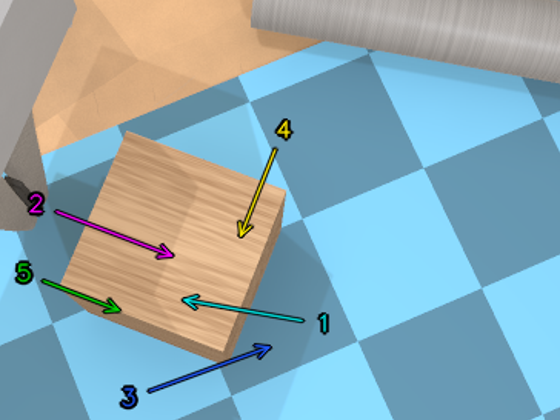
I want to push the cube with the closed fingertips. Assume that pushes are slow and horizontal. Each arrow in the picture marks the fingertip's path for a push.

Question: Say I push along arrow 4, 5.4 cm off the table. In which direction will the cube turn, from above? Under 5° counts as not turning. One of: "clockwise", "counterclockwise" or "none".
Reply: clockwise

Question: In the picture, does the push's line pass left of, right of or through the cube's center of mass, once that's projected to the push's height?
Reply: Right of it

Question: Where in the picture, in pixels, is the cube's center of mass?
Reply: [180, 256]

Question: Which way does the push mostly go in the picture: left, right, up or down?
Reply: down

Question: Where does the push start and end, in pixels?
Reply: From [275, 149] to [240, 235]
